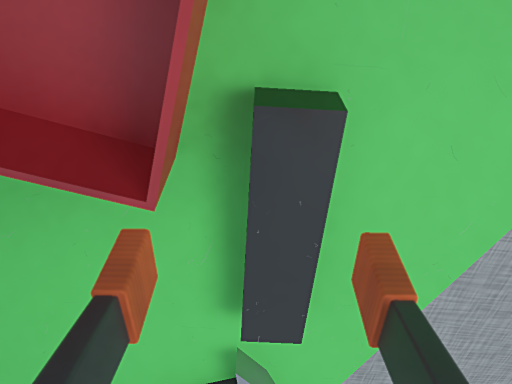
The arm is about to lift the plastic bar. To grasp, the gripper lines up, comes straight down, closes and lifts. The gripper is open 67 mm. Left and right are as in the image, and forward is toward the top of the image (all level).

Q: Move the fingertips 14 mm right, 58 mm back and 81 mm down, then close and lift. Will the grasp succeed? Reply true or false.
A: true

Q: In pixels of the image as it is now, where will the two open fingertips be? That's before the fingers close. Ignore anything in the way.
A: (224, 233) and (336, 235)

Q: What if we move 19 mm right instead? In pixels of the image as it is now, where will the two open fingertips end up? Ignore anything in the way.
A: (210, 254) and (410, 257)

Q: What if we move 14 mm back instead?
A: (160, 284) and (349, 287)

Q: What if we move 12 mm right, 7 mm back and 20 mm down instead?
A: (199, 233) and (372, 236)

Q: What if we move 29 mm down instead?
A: (171, 204) and (339, 206)
